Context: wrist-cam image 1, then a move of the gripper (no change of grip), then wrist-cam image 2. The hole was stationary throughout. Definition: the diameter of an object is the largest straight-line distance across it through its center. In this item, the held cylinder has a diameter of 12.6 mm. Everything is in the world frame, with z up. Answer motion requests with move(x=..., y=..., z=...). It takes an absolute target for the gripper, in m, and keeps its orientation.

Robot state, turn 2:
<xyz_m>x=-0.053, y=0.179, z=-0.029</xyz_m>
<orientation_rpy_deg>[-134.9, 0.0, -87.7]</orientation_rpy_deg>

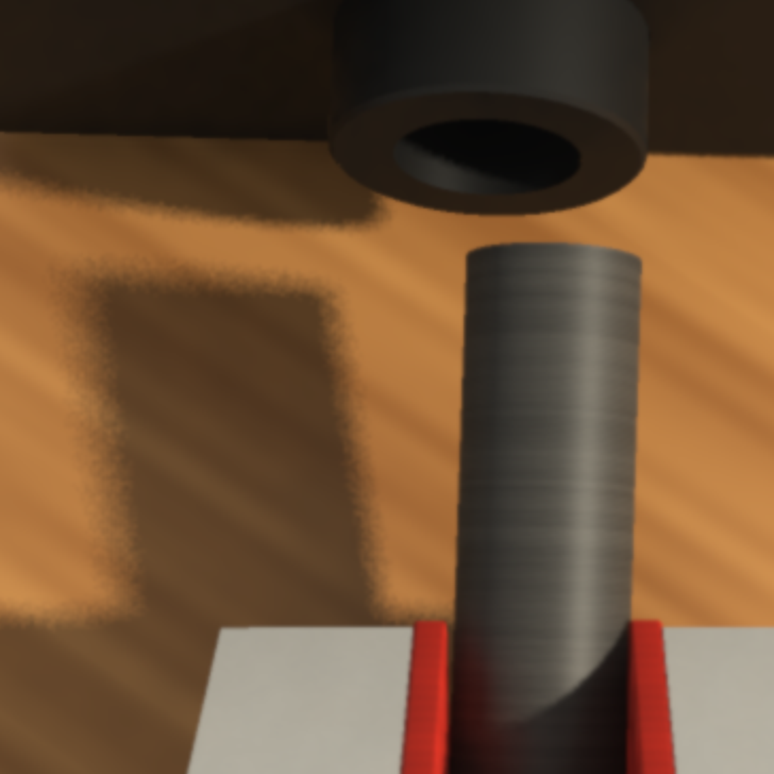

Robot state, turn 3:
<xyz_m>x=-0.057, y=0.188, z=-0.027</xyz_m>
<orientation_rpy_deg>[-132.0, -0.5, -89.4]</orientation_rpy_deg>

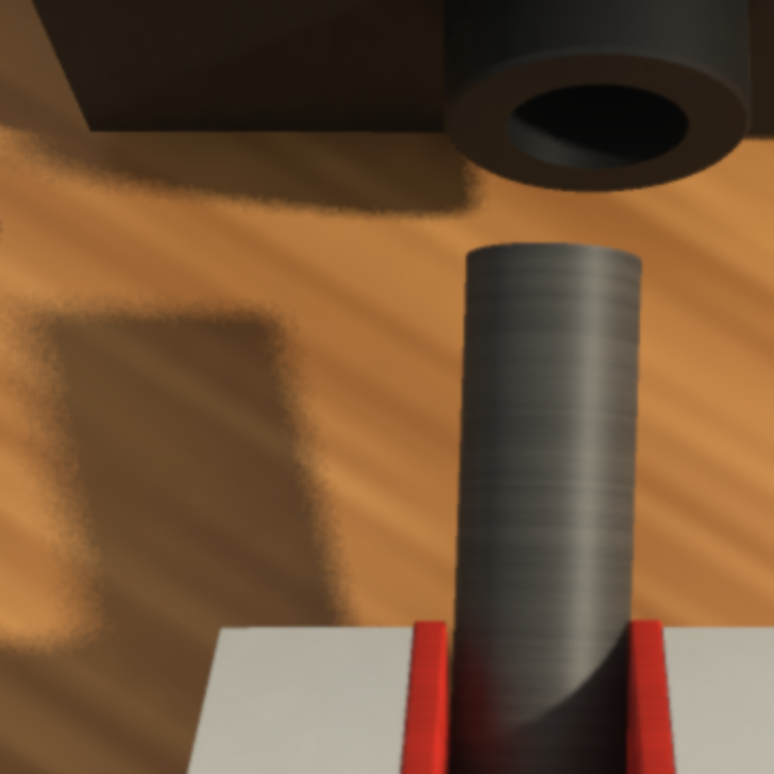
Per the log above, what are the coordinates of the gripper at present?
x=-0.057, y=0.188, z=-0.027

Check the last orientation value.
[-132.0, -0.5, -89.4]

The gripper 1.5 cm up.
move(x=-0.057, y=0.188, z=-0.012)
